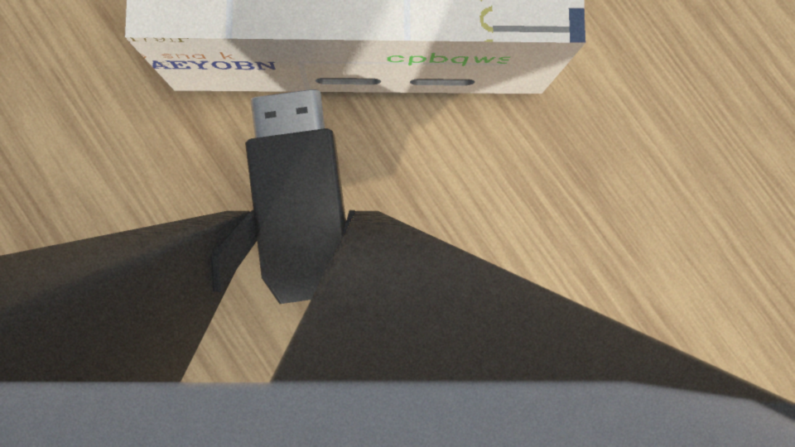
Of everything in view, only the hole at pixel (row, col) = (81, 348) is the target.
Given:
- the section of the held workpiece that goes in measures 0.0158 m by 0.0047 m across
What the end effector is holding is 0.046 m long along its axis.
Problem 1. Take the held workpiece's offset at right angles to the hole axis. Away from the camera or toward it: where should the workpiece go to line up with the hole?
Away from it
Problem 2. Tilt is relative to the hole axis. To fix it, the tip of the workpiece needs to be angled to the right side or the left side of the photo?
It needs to be angled to the right side.
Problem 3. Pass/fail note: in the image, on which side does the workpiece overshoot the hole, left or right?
Left
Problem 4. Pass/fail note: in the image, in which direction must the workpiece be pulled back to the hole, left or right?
Right
